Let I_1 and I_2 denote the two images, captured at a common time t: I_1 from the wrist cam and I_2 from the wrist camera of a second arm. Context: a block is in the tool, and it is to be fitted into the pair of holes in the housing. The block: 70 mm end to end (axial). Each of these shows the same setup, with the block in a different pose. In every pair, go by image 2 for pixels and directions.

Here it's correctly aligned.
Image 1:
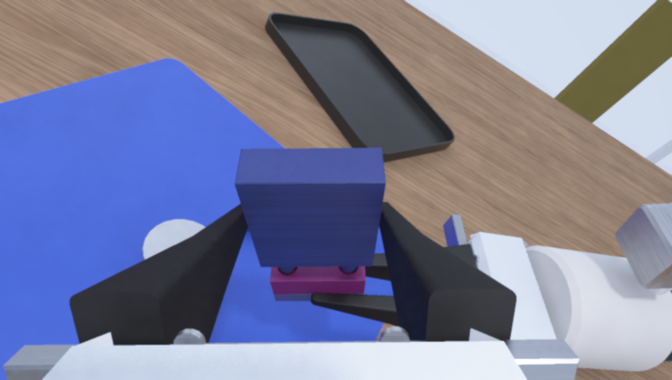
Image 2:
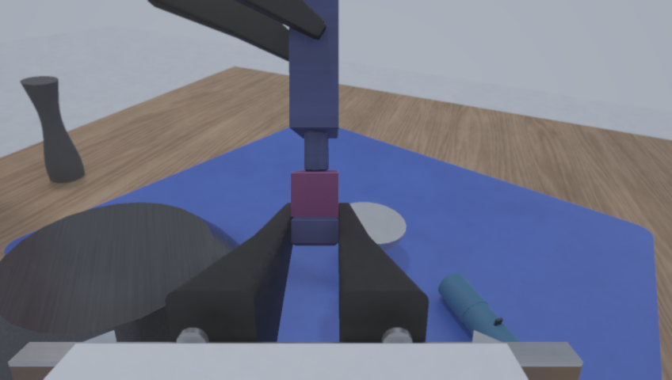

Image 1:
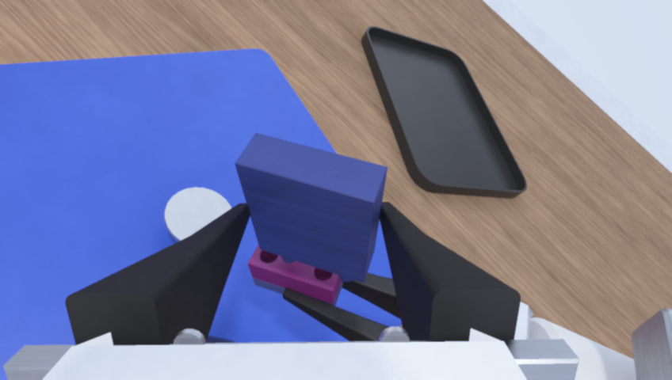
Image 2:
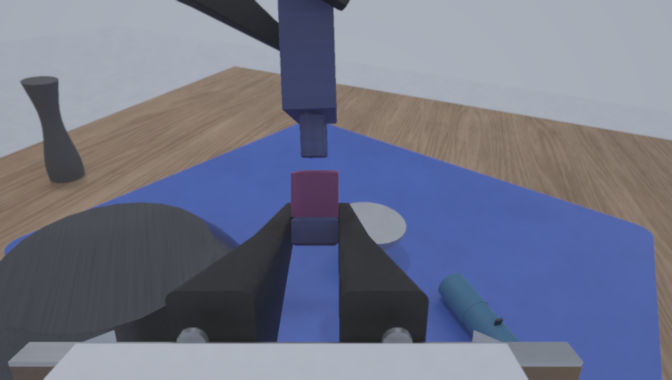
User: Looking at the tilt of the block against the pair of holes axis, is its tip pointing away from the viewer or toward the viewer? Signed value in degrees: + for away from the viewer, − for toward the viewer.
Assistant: 1
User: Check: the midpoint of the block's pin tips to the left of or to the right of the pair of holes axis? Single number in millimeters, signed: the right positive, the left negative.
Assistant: -1
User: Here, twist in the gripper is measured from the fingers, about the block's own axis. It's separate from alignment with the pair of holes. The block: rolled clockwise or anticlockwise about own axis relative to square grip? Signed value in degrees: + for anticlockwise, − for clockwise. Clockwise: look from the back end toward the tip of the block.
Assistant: -20
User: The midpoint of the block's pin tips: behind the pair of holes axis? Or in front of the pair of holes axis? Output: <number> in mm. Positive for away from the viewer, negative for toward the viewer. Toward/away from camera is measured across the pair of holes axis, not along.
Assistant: -12

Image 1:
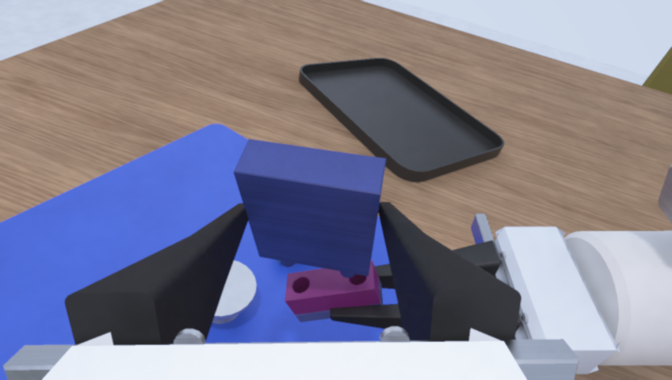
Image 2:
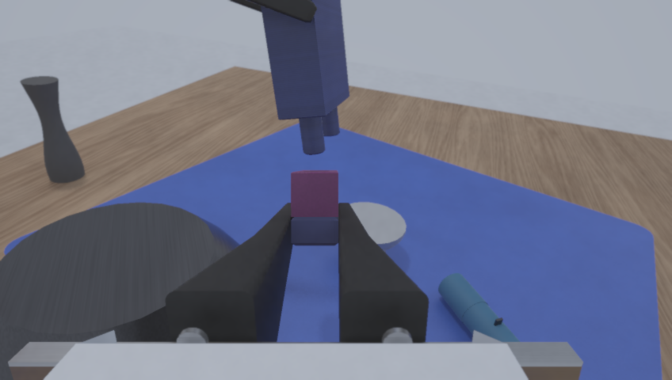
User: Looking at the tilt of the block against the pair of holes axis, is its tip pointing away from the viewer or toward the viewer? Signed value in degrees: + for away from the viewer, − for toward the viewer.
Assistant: 15
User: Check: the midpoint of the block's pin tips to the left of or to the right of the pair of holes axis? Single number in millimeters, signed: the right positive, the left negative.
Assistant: 2
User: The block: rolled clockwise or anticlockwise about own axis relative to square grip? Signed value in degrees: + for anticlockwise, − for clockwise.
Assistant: -12
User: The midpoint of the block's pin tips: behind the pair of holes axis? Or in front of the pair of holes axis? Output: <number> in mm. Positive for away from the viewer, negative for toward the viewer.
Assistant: 2

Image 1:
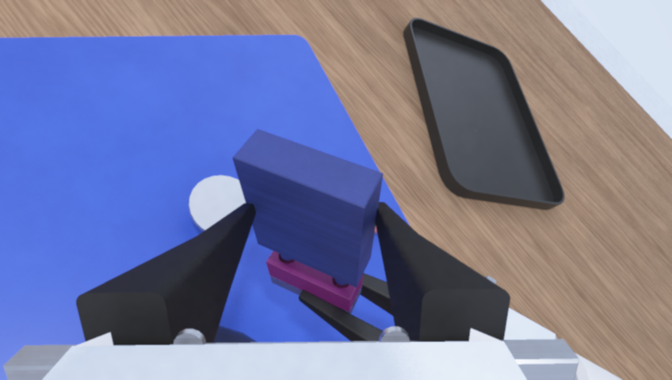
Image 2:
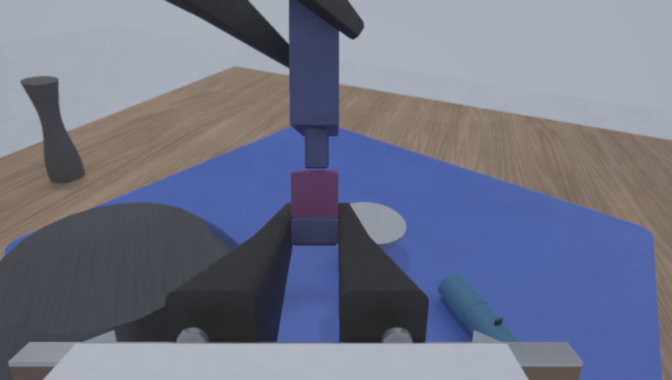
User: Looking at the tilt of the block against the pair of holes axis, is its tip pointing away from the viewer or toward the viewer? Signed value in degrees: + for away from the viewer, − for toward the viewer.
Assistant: 0
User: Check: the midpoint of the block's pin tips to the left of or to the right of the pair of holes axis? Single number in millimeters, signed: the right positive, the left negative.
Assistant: 0
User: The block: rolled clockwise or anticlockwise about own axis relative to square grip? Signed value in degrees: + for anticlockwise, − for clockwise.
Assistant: -26
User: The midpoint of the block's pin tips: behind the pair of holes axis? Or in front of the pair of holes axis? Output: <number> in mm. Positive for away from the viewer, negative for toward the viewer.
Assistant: 0

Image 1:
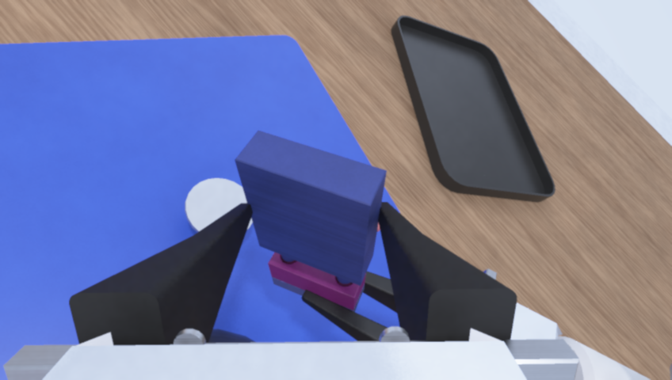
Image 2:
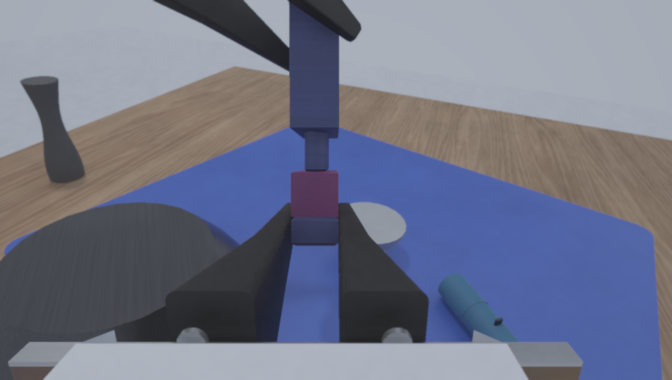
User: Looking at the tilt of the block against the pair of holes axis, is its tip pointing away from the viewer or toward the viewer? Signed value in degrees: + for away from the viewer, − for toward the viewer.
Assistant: 0
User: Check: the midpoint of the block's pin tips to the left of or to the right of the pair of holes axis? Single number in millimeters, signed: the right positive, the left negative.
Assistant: 0
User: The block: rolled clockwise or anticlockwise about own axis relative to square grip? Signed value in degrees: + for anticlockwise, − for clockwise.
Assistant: -24
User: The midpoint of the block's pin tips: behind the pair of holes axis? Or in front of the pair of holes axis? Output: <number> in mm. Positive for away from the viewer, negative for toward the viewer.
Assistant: 0
